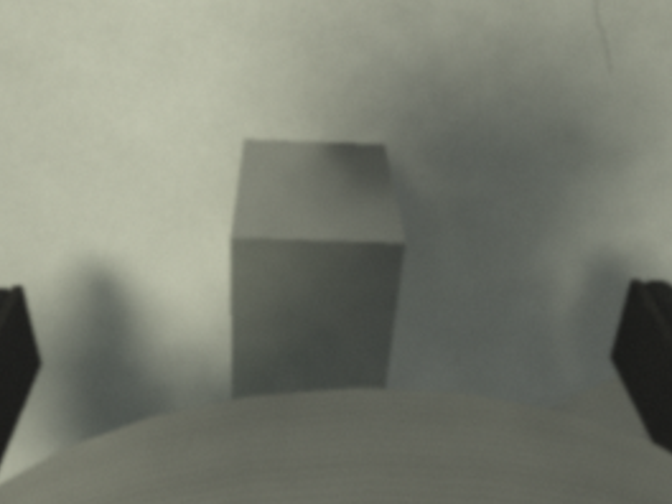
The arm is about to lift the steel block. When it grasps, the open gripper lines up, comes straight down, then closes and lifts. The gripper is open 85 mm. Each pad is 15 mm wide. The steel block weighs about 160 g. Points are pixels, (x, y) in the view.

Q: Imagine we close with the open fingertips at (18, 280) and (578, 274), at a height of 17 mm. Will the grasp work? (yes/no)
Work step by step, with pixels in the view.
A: Way in: clear.
The fingers overlap it by 11 mm from their tips.
Width at the pads: 22 mm
Once gripped, the pads press on it head-on.
Weight: about 160 g
Center of mass: (310, 273), 1 mm horizontally from the middle of where it's gripped
The pads can hold that.
Answer: yes
